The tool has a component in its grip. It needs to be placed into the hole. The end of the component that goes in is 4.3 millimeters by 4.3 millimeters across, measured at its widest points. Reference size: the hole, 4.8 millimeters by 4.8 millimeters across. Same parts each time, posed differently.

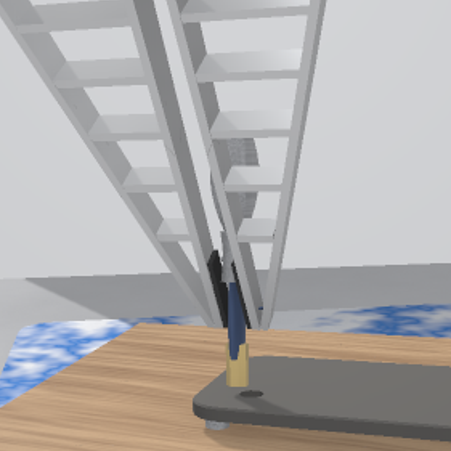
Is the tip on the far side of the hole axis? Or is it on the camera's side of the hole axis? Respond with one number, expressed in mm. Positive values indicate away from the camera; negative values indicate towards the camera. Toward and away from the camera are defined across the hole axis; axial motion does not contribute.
1
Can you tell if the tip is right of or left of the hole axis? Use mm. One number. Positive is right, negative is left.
-3
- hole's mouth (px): [251, 393]
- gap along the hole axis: 2 mm

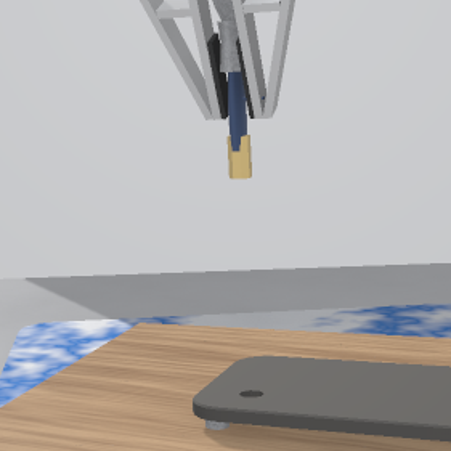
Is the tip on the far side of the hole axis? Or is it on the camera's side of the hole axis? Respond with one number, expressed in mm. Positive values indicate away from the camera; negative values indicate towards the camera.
0
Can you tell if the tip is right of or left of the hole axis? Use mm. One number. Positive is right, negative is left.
0
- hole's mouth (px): [251, 393]
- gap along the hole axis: 45 mm

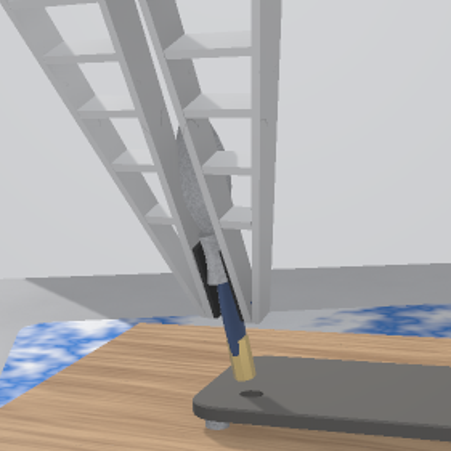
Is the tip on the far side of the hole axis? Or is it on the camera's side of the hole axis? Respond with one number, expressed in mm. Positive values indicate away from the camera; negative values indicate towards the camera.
2
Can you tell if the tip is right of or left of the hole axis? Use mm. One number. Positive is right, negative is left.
-1
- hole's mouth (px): [251, 393]
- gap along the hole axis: 3 mm

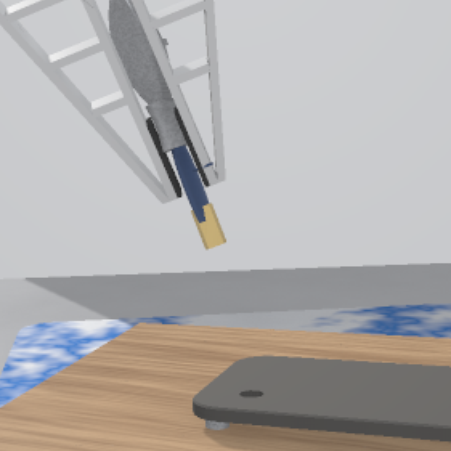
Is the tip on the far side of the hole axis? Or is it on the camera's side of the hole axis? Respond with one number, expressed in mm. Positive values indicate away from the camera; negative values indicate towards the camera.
2
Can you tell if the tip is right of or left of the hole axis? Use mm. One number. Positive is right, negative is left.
-6
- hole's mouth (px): [251, 393]
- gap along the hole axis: 31 mm

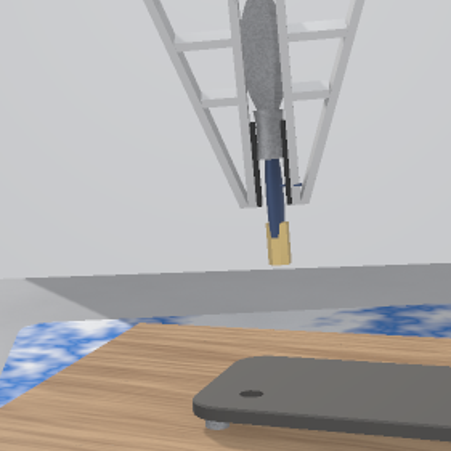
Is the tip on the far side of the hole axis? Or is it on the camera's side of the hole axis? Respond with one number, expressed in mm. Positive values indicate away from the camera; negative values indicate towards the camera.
3
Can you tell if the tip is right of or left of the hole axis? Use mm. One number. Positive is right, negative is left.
7
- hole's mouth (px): [251, 393]
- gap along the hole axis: 26 mm
